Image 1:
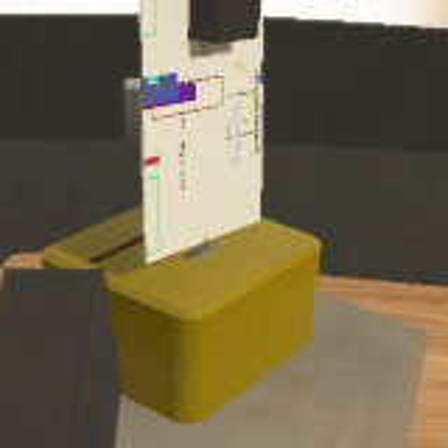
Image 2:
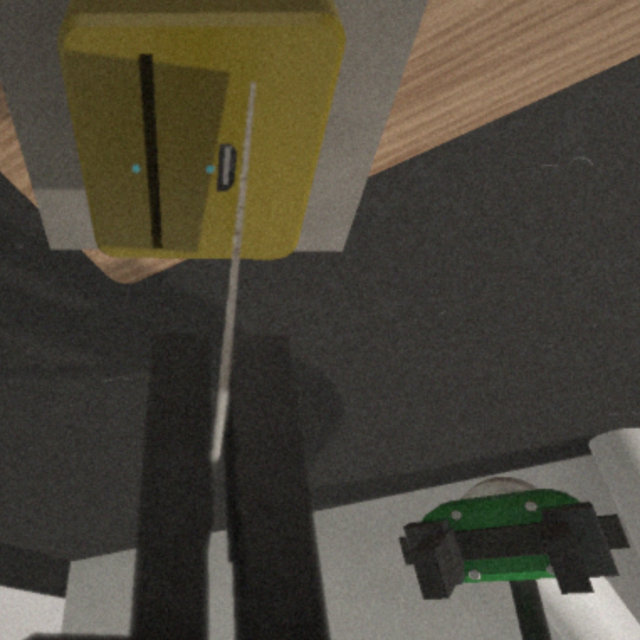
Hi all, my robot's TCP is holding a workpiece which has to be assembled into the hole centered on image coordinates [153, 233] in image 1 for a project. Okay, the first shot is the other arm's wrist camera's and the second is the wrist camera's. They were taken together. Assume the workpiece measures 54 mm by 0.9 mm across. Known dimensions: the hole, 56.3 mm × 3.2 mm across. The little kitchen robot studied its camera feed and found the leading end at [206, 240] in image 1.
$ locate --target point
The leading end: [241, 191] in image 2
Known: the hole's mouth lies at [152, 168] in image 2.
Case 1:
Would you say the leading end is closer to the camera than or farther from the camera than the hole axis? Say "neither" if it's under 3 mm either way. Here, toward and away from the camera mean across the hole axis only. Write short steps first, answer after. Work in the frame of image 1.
Image 1: leading end at [206, 240], hole at [153, 233]
Image 2: leading end at [241, 191], hole at [152, 168]
Let g be the gap along the axis, d the offset away from image 1's camera, and s the offset to the right in image 1
s ≈ 16.4 mm
In image 1 it looks -2.2 mm out along the axis: 0.91 g + 0.42 d - 0.01 s = -2.2
In image 2 it looks 3.0 mm out along the axis: 0.56 g - 0.56 d - 0.61 s = 3.0
Solving: g = 5.8 mm, d = -17.4 mm
Final answer: closer
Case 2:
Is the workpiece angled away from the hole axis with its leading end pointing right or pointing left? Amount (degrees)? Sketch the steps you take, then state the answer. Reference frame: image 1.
Leading end at [206, 240]
50 mm back along its center line: [206, 73]
If it were straight, that would be at [212, 78]
The difference has a component of 5.9 px left
At about 3.58 px/mm, that's 5.9 / 3.58 = 1.6 mm
Its tail end leans asin(1.6 / 50) = 2° that way, so its leading end points right
Final answer: 2° right
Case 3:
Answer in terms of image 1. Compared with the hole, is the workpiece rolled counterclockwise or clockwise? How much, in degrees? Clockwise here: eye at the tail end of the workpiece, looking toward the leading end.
0°
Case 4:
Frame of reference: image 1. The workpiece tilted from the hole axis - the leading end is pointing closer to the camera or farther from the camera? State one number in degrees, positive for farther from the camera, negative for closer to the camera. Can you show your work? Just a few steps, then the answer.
If it were straight, the workpiece would be seen about 65° from end-on
It's seen about 72° from end-on
Its tail end leans 72 - 65 = 7° farther from the camera, so its leading end points closer to the camera
Final answer: -7
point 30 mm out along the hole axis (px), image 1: [154, 144]
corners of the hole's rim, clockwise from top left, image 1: [87, 261], [204, 206], [212, 208], [94, 264]
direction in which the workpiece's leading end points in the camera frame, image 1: [0.00, 0.91, 0.41]
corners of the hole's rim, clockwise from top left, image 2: [138, 53], [152, 53], [162, 248], [152, 248]
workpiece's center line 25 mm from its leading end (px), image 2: [235, 250]
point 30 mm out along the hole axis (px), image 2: [145, 244]
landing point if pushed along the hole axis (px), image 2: [240, 178]
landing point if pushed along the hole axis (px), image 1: [206, 258]
